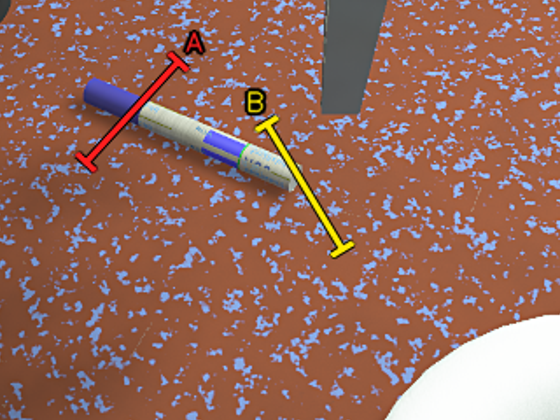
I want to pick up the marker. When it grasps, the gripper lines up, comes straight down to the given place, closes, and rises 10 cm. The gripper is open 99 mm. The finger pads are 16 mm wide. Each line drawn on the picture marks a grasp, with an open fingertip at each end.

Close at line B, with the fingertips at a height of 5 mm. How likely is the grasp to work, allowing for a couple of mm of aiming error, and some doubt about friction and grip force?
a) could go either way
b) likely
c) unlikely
c
